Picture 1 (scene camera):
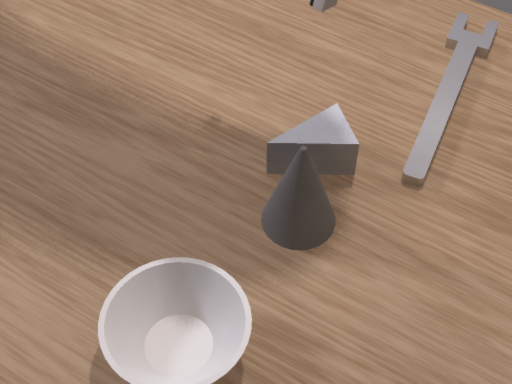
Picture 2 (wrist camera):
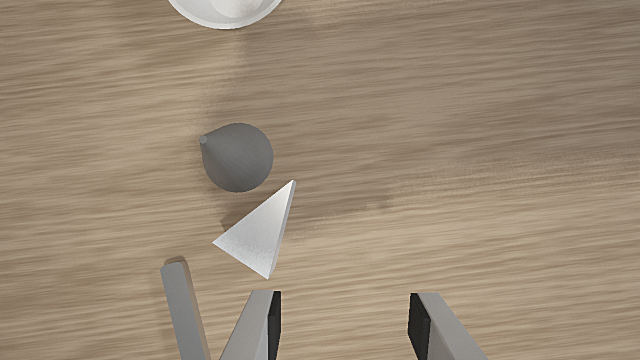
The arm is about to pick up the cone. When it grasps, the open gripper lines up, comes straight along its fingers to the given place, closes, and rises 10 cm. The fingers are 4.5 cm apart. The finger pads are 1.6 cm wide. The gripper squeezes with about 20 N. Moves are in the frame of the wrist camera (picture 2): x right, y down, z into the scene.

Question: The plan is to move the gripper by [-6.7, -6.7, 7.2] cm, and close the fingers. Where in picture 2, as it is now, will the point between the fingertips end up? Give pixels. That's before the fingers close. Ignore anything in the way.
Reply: [218, 143]

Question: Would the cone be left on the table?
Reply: No.
